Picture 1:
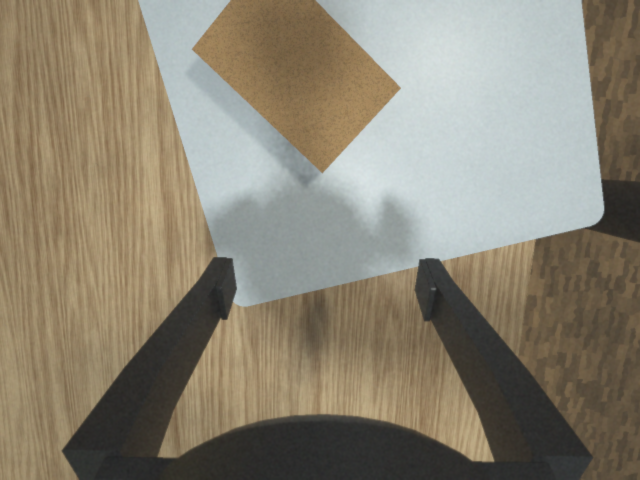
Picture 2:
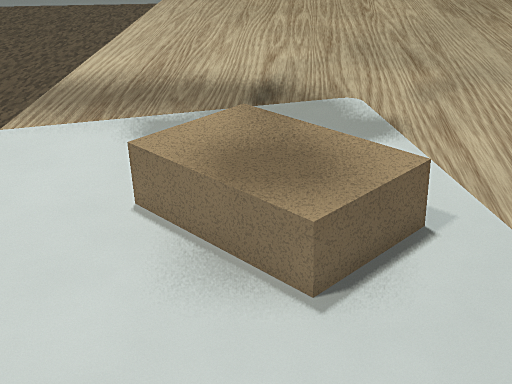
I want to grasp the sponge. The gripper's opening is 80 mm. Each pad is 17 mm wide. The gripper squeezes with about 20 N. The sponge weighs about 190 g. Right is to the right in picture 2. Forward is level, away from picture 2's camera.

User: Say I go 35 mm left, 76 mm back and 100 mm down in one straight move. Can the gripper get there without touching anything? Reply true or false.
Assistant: false
